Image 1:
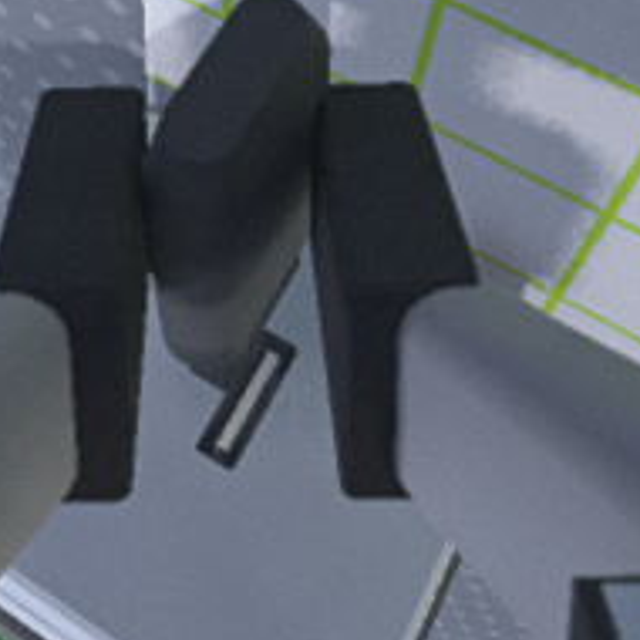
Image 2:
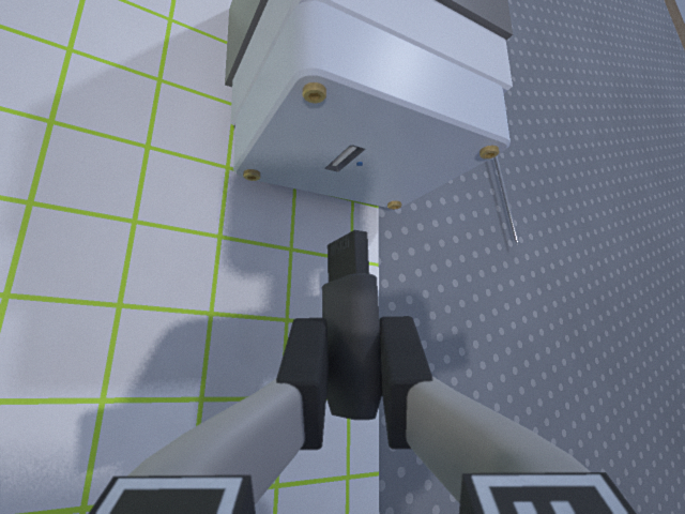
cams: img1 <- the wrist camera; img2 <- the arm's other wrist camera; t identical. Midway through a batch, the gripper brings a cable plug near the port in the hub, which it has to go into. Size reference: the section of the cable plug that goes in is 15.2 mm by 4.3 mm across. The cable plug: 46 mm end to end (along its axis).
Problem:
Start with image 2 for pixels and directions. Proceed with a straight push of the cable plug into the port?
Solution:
Yes. It's lined up and straight, so slide it straight in.

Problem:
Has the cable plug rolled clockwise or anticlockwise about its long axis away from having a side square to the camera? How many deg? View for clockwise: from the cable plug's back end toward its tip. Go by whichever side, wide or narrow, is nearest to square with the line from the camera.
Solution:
31° clockwise

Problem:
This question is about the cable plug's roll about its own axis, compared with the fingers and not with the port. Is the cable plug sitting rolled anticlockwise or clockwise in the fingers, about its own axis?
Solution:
Clockwise
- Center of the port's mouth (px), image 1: (248, 397)
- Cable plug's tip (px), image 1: (245, 316)
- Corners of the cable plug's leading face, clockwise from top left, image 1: (264, 243), (301, 263), (226, 394), (187, 371)
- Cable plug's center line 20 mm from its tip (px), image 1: (242, 229)
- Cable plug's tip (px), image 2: (346, 238)
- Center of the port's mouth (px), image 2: (344, 159)
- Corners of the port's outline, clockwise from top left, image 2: (323, 168), (350, 144), (366, 148), (338, 172)
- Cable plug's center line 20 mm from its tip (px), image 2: (348, 311)
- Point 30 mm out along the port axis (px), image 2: (346, 259)
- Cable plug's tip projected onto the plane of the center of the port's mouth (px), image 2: (344, 159)
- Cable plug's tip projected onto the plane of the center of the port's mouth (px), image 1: (247, 394)
